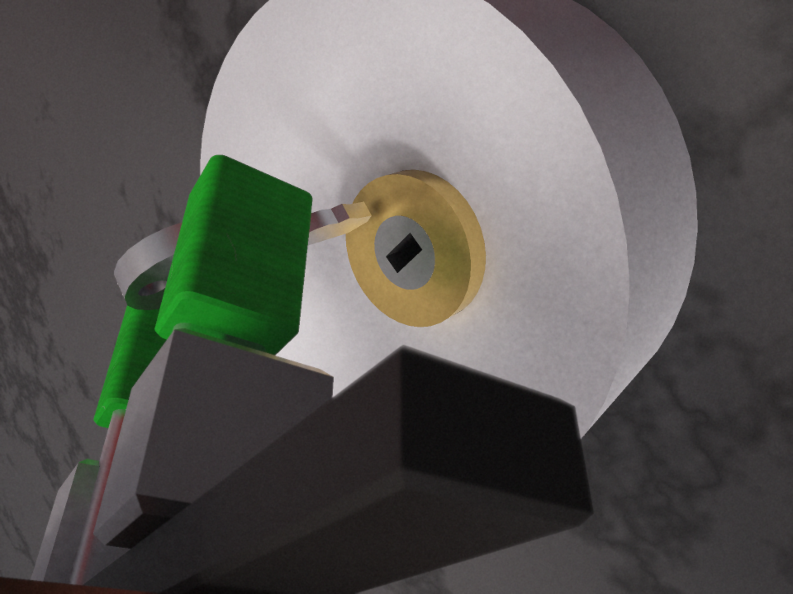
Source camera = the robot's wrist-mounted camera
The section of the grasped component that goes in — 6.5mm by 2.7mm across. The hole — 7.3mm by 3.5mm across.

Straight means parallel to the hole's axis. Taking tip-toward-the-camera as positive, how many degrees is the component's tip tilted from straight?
15 degrees
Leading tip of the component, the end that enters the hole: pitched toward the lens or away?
Toward the lens
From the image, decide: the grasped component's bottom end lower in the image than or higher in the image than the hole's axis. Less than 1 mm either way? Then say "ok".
Higher
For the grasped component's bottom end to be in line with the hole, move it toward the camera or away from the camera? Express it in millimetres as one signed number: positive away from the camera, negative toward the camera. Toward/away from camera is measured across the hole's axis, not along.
-3
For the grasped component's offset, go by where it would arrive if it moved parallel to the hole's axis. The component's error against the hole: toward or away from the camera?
Away
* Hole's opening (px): [403, 253]
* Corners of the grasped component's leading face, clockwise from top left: [363, 201], [371, 215], [367, 221], [359, 207]
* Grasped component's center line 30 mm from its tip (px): [188, 264]
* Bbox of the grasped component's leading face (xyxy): [359, 201, 371, 221]
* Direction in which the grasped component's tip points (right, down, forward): [0.80, -0.31, 0.52]
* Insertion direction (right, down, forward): [0.62, -0.31, 0.72]
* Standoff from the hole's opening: 2 mm
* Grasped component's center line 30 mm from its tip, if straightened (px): [213, 260]
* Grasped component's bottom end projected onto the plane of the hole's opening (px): [373, 209]
